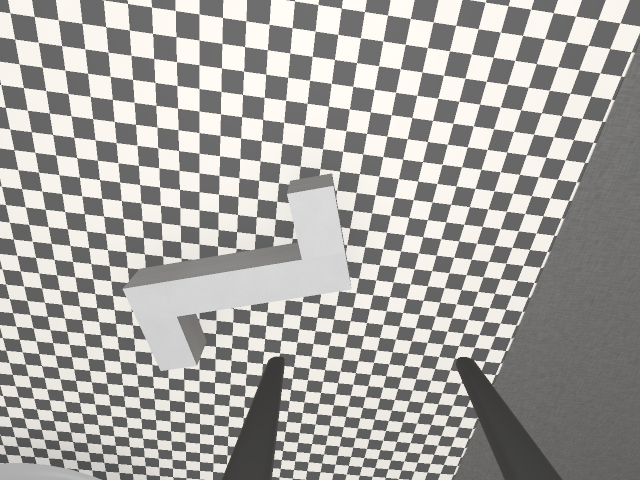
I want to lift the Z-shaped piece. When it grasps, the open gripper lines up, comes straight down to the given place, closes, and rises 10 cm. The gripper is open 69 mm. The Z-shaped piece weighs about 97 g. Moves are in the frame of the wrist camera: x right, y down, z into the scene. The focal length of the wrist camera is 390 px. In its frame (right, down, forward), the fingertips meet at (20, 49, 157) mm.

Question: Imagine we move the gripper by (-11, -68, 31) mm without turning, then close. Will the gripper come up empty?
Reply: Yes

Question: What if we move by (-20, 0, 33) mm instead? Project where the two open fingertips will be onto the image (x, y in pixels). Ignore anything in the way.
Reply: (249, 340) and (391, 341)

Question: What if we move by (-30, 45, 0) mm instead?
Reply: (209, 473) and (380, 473)
